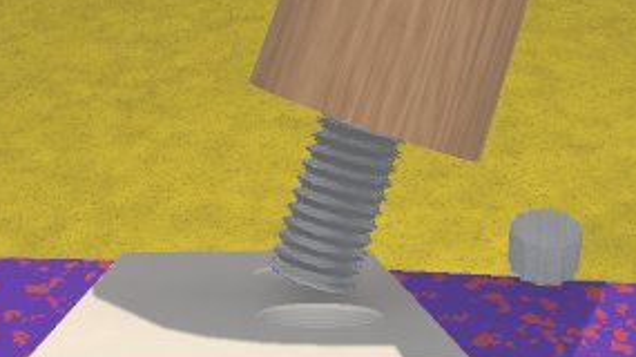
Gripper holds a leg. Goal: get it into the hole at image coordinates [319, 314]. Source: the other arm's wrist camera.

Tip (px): (310, 278)
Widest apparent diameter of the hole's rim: 118 px
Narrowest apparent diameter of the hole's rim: 23 px
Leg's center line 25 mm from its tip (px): (386, 54)
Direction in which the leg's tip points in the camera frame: [-0.29, 0.89, 0.35]
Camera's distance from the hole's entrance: 9.6 cm
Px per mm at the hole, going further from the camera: 2.0
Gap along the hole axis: 1.6 mm
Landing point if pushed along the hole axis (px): (310, 293)

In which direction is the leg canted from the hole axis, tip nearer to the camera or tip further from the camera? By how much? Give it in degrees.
Further, 4°

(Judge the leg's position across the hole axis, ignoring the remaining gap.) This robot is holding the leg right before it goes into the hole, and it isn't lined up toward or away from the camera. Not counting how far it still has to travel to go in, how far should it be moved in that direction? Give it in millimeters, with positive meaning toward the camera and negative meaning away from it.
+12.0 mm

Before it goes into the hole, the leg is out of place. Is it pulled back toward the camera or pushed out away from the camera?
Pushed out

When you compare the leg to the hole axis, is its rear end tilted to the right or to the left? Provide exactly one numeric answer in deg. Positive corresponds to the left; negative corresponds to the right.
-19

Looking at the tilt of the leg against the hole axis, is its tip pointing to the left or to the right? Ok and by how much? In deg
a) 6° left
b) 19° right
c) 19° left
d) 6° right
c
